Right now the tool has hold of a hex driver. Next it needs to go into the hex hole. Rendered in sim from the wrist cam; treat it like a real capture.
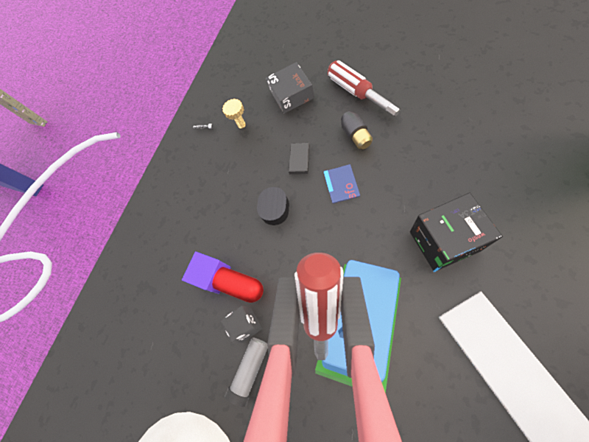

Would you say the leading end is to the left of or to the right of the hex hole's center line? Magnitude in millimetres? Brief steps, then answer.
Leading end at (321, 354), hex hole at (344, 332)
Gap along the axis ≈ 12.6 mm
Pushed straight in, it lands at (321, 360)
Its miss has a component of 21.0 px to the left
Scale that way ≈ 1.65 px/mm
Offset = 21.0 / 1.65 = 12.7 mm
Final answer: left, 12.7 mm
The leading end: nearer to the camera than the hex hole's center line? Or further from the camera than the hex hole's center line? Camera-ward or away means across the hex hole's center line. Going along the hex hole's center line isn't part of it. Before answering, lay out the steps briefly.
Leading end at (321, 354), hex hole at (344, 332)
Gap along the axis ≈ 12.6 mm
Pushed straight in, it lands at (321, 360)
Its miss has a component of 30.6 px nearer to the camera
Scale that way ≈ 1.68 px/mm
Offset = 30.6 / 1.68 = 18.2 mm
Final answer: nearer
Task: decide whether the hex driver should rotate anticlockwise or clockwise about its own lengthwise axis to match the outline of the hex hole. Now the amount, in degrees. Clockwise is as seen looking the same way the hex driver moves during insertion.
clockwise, 17°
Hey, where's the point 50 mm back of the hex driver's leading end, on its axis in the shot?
(320, 313)
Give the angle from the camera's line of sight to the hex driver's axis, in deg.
20°
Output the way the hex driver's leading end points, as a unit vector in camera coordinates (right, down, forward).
[0.08, 0.69, 0.72]
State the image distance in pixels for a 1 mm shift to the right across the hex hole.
1.6
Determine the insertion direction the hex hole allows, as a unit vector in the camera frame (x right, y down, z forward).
[0.08, 0.64, 0.76]
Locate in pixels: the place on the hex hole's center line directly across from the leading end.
(345, 325)
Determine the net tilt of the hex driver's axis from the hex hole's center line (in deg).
4°
